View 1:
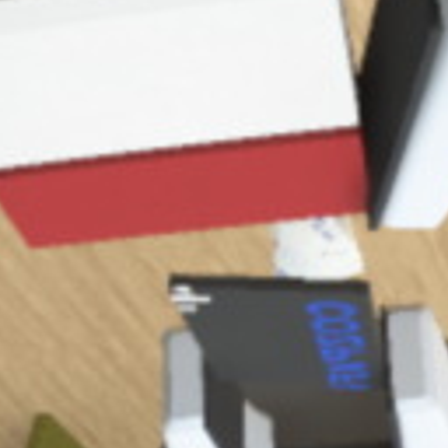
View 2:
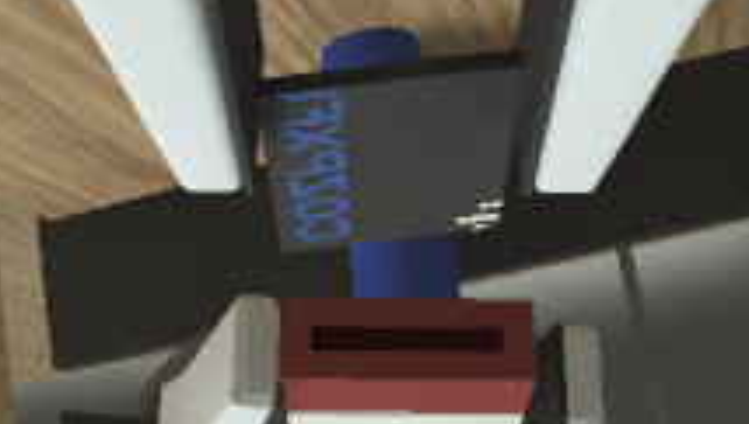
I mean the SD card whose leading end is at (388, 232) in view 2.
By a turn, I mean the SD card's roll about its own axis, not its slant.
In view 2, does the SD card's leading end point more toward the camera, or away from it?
away
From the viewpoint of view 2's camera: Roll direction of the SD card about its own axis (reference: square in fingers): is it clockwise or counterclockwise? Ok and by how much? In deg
counterclockwise, 8.3°
